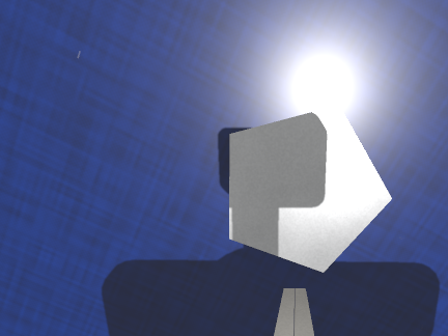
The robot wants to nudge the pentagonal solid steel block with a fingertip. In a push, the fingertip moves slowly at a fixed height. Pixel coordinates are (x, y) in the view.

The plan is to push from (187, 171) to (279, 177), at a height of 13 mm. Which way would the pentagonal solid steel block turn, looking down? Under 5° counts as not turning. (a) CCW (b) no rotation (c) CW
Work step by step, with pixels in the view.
In the view, it goes mostly right.
The center of mass is at (301, 182).
The push's line passes through the center of mass.
Pushing right, through the center of mass, slides it with almost no turn.
Answer: b
